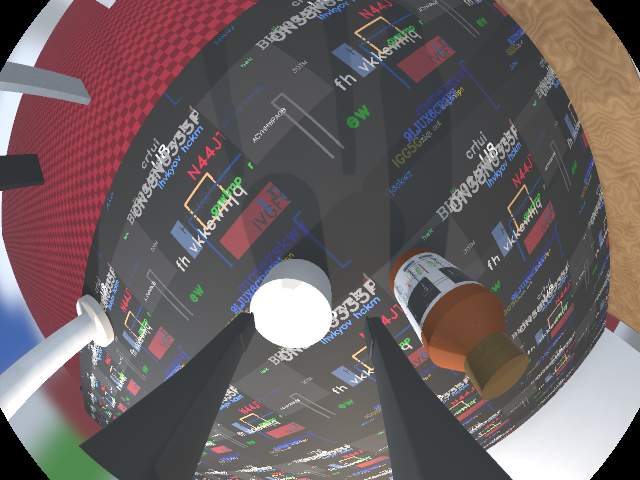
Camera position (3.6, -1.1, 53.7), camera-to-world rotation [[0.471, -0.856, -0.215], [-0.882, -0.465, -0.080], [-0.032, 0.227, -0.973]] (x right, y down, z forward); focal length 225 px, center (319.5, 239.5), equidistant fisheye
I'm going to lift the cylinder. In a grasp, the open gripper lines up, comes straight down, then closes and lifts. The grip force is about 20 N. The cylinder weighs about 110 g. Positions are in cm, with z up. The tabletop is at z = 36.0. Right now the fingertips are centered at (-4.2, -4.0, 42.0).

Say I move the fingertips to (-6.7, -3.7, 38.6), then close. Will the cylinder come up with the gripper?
Yes

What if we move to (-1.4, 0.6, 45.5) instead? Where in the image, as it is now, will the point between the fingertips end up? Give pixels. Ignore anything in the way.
(236, 278)

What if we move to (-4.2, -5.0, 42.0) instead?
(322, 331)

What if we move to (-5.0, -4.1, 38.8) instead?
(308, 310)

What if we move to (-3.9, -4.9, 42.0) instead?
(324, 327)

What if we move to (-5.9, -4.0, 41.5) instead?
(297, 338)

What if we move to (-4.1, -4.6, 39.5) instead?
(319, 307)
